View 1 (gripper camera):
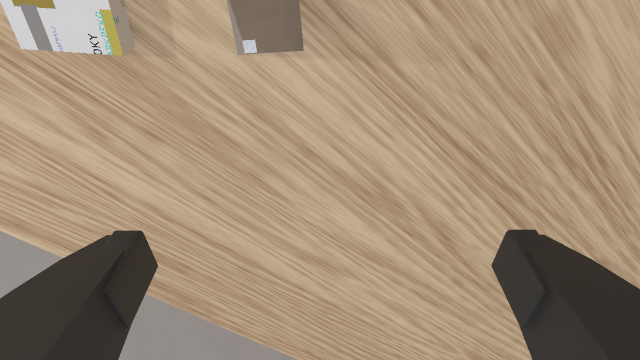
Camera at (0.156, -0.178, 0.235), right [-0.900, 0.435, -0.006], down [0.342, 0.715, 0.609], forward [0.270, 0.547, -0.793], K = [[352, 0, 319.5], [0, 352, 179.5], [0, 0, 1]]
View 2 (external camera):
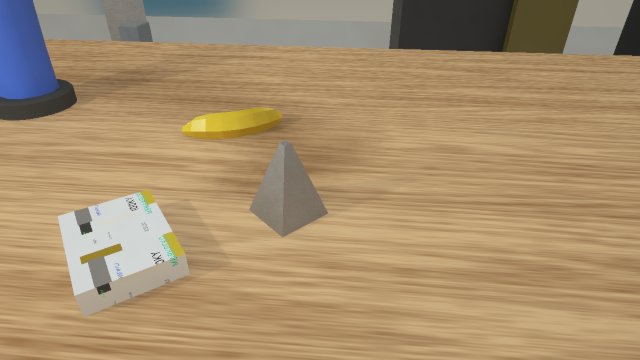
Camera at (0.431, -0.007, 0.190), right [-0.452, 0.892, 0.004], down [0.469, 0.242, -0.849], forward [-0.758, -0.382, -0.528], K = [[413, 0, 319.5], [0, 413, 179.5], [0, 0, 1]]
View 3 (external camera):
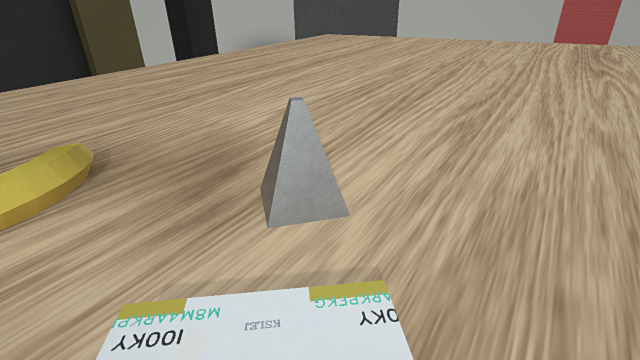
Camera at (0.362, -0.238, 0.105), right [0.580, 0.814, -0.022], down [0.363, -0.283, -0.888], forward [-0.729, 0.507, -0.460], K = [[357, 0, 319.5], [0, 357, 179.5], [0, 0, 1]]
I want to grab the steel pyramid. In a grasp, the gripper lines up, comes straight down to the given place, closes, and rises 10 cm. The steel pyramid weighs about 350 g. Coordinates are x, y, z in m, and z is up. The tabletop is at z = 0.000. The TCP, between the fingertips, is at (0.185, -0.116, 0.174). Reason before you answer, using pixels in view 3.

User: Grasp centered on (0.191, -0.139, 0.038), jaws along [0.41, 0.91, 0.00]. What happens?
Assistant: Open fingertips: (210, 133) and (364, 120)
Their height above the table: 0.038 m
Way in: clear.
Between the pads: nothing. They close 0.005 m to the side of it.
Answer: The fingers miss it, and close on air.
